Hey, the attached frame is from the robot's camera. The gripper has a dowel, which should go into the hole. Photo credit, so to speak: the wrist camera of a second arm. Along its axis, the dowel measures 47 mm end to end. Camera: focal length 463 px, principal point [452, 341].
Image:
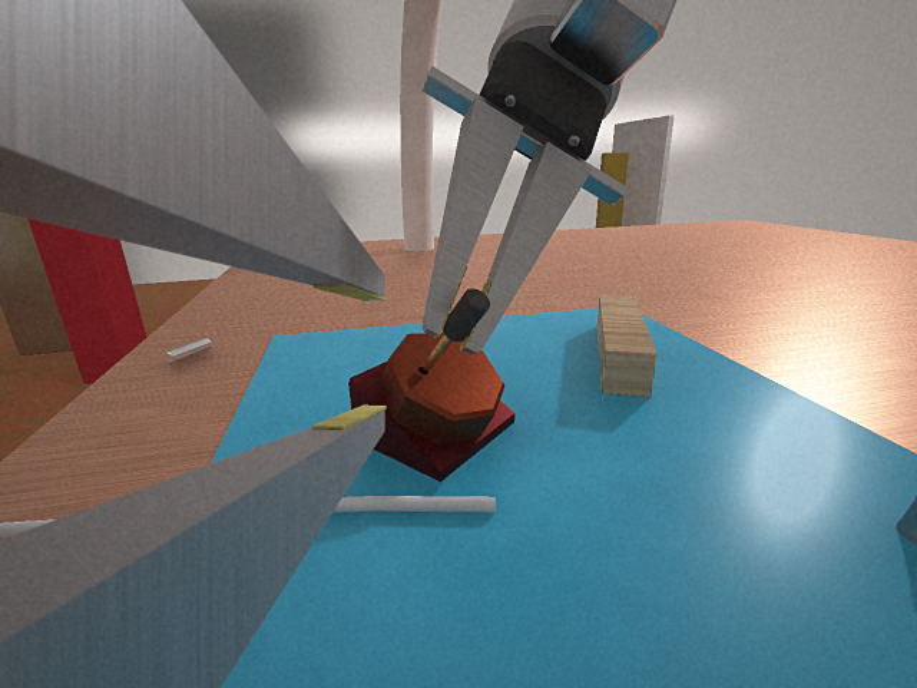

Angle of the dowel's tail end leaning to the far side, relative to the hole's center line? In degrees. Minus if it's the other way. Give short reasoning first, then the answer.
Tip at [426, 367]
30 mm back along its center line: [457, 325]
If it were straight, that would be at [450, 316]
The difference has a component of 4.8 px to the near side
At about 1.39 px/mm, that's 4.8 / 1.39 = 3.5 mm
Its tail end leans asin(3.5 / 30) = 7° that way, so its tip points to the far side
=> -7
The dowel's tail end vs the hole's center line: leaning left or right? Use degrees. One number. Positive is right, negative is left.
8
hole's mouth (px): [423, 370]
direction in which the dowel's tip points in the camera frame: [-0.45, 0.59, 0.67]
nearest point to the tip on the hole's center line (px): [425, 366]
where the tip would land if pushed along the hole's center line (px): [424, 371]
